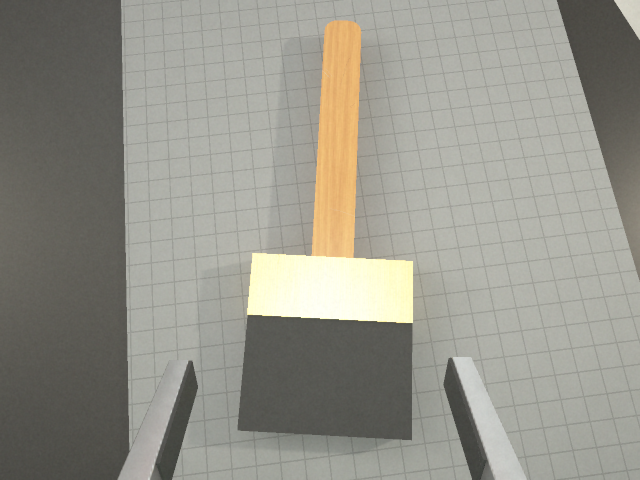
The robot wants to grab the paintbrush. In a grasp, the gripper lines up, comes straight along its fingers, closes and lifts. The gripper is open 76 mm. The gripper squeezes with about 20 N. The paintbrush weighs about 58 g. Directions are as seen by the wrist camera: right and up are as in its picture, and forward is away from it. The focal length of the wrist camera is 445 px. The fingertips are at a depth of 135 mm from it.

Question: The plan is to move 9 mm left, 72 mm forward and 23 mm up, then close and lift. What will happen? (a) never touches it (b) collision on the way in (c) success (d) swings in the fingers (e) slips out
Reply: b

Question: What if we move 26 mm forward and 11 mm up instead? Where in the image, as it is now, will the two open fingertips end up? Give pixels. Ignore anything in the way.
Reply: (215, 320) and (425, 318)

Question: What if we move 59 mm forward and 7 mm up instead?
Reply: (233, 316) and (407, 314)

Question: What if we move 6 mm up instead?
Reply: (195, 352) and (445, 349)
